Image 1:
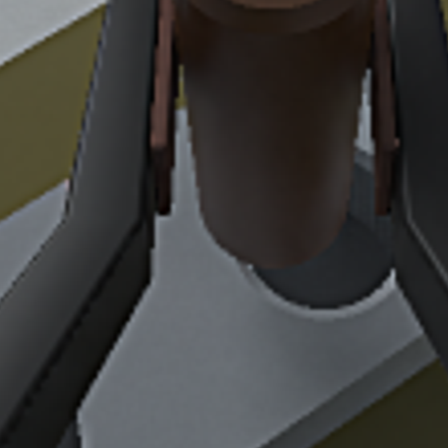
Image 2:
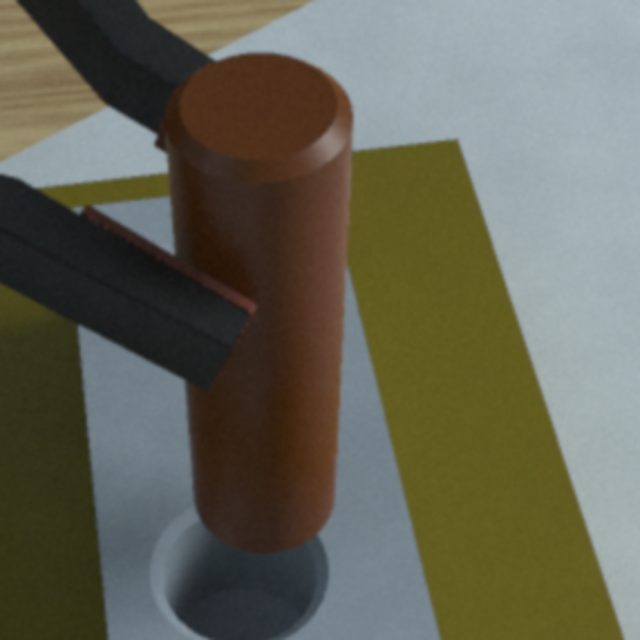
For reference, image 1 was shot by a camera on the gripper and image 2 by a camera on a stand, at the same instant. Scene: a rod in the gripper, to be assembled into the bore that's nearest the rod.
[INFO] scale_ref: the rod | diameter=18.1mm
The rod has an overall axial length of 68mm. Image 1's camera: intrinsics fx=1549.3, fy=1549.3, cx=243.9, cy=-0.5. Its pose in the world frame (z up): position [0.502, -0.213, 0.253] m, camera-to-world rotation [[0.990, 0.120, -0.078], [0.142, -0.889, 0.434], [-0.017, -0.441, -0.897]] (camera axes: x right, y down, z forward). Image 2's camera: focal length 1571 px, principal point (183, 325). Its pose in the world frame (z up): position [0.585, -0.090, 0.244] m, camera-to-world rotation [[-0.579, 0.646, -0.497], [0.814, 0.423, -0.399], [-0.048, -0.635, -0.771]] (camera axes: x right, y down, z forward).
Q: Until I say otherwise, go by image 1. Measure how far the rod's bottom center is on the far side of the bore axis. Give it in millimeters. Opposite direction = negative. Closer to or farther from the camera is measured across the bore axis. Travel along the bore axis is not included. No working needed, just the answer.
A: 0.4
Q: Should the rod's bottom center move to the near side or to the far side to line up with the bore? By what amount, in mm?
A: Near side, 0.4 mm
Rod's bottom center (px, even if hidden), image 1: (273, 199)
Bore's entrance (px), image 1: (323, 227)
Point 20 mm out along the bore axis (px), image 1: (328, 173)
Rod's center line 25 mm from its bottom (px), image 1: (273, 123)
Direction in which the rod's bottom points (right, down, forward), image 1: [0.02, 0.44, 0.90]
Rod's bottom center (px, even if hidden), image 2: (264, 499)
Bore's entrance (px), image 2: (239, 569)
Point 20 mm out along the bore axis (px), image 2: (235, 484)
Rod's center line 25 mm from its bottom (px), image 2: (262, 381)
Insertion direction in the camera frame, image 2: [0.05, 0.64, 0.77]
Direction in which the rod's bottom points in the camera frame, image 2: [0.05, 0.64, 0.77]
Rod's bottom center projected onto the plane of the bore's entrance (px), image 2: (264, 535)
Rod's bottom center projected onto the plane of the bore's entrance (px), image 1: (273, 221)
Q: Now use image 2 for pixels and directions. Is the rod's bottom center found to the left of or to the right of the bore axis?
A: Right
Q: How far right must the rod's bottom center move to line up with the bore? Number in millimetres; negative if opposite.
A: -3.5
